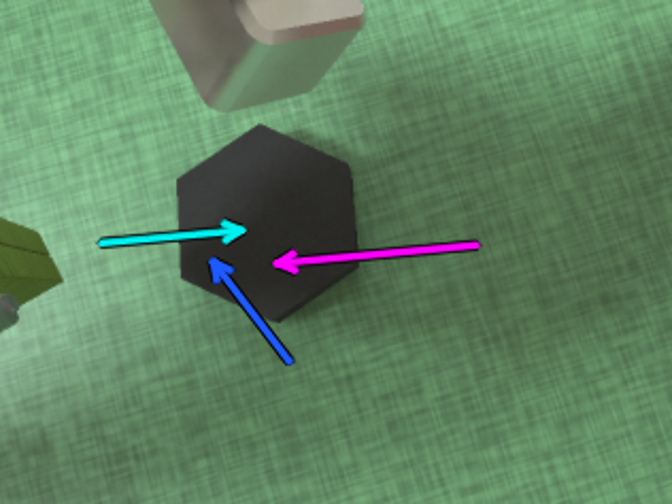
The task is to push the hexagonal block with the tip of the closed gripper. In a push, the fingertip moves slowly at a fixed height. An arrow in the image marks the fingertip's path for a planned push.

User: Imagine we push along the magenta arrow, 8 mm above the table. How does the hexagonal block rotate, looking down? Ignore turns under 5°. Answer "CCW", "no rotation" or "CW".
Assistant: CW

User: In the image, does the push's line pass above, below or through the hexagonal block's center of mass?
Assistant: Below it

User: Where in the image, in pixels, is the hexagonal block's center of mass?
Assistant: (269, 223)

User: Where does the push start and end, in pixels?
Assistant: From (476, 245) to (277, 263)
